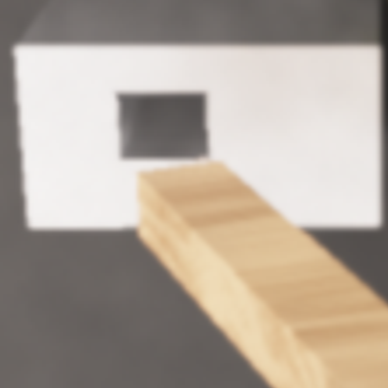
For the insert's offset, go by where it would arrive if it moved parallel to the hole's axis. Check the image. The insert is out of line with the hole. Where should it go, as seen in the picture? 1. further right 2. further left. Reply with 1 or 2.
2
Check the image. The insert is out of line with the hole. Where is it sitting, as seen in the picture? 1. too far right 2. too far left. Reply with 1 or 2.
1
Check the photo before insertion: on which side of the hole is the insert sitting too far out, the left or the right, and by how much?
The right, 4 mm
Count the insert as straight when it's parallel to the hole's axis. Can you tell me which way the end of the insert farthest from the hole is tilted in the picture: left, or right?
Right
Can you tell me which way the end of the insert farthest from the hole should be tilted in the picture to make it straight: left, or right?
Left
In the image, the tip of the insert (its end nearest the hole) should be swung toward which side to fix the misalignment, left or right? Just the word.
right
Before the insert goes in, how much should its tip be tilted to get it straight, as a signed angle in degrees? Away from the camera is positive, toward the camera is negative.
-9°
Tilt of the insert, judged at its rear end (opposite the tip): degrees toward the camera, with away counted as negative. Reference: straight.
9°
